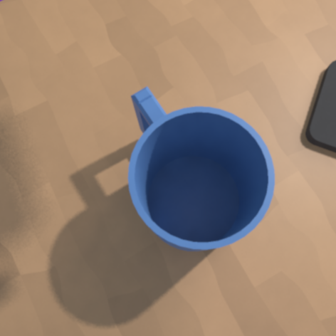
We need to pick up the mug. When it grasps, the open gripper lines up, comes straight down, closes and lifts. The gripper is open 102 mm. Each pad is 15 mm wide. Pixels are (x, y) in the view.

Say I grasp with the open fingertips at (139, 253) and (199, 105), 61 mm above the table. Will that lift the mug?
Yes
